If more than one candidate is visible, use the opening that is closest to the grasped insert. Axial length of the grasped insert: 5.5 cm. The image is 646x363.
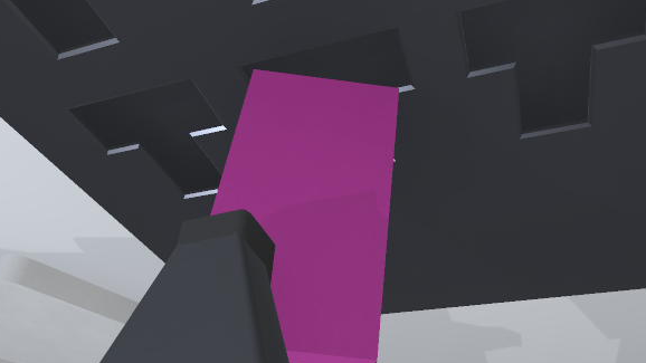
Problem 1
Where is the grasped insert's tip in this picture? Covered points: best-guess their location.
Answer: (326, 129)
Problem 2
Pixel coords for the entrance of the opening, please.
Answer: (342, 113)
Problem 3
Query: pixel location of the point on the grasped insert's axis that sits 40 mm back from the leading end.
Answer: (296, 303)
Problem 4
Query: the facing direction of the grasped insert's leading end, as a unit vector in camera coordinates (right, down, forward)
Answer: [0.08, -0.86, 0.50]
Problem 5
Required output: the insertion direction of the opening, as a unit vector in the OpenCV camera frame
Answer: [0.05, -0.86, 0.51]
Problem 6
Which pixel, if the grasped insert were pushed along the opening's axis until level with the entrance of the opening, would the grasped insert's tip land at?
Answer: (328, 116)
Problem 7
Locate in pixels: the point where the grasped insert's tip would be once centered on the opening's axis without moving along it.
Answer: (341, 126)
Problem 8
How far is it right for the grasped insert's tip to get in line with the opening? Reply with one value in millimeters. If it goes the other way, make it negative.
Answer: 2.8
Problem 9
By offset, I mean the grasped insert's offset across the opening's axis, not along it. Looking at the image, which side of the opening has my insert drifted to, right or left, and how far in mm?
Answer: Left, 2.8 mm
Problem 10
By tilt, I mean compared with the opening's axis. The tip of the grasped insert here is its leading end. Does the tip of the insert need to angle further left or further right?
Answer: Further left
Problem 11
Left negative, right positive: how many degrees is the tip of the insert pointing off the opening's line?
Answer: 1.6°
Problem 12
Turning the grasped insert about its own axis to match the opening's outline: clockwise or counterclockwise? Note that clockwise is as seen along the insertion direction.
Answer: Counterclockwise
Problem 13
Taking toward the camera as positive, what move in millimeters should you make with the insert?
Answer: 1.4 mm
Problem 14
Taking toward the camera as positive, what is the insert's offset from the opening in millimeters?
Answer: -1.4 mm
